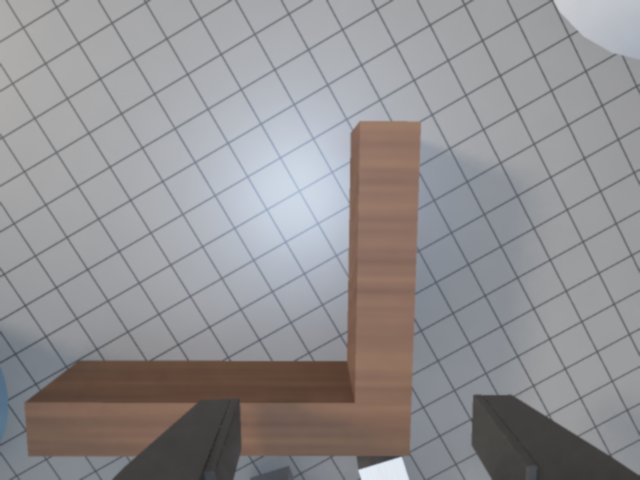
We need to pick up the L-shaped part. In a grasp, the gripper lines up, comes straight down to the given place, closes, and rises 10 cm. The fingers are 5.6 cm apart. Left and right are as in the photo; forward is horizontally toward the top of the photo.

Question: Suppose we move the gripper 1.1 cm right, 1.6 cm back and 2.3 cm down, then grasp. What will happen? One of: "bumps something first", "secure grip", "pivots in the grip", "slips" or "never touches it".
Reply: bumps something first

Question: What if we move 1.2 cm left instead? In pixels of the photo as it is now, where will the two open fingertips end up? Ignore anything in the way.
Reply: (191, 423) and (423, 419)
